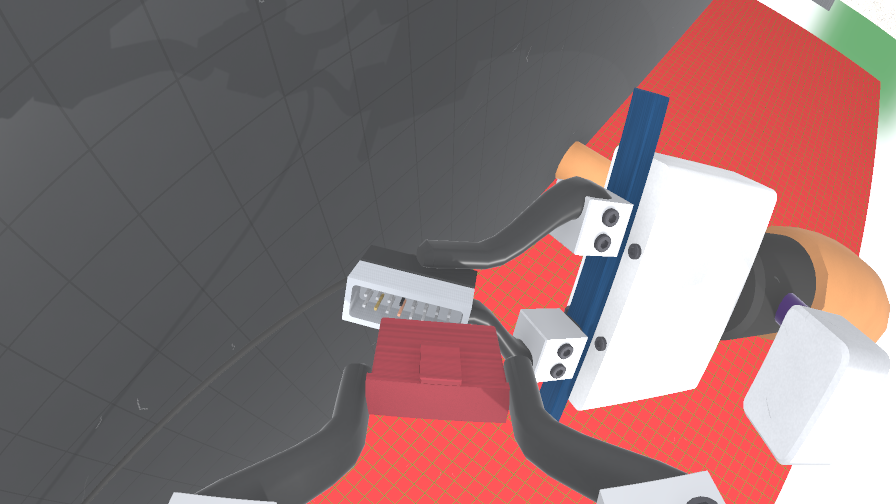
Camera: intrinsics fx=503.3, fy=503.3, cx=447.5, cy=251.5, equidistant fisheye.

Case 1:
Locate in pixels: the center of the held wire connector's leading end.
x=437, y=336

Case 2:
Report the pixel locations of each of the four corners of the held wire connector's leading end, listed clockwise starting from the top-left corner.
x=381, y=316, x=496, y=325, x=490, y=355, x=379, y=346

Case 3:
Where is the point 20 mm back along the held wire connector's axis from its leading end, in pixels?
x=437, y=388

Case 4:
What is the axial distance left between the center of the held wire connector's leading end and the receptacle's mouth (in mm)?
3.4 mm

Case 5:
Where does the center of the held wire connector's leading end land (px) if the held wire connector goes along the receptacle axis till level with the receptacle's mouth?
x=439, y=329

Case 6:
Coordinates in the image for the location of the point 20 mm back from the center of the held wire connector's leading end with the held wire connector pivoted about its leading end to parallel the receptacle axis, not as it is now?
x=424, y=385

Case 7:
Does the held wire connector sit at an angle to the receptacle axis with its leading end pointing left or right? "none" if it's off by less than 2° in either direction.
Left

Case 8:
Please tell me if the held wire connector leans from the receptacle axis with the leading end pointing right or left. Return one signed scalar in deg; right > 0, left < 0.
-8

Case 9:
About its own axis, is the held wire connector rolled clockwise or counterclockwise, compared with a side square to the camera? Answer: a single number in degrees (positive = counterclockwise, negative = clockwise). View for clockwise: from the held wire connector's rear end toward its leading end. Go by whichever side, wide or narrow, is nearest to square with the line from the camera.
-6

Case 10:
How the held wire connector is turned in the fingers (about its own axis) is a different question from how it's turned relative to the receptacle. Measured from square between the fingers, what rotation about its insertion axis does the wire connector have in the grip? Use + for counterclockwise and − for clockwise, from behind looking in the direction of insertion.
-8°

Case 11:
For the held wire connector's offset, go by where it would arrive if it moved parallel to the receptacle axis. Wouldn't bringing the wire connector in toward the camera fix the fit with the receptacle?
Yes

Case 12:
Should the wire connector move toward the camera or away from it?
toward

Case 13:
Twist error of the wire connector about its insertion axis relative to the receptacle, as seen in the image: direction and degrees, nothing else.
counterclockwise 6°

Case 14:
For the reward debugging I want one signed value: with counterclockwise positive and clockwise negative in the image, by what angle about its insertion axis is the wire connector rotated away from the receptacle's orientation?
6°
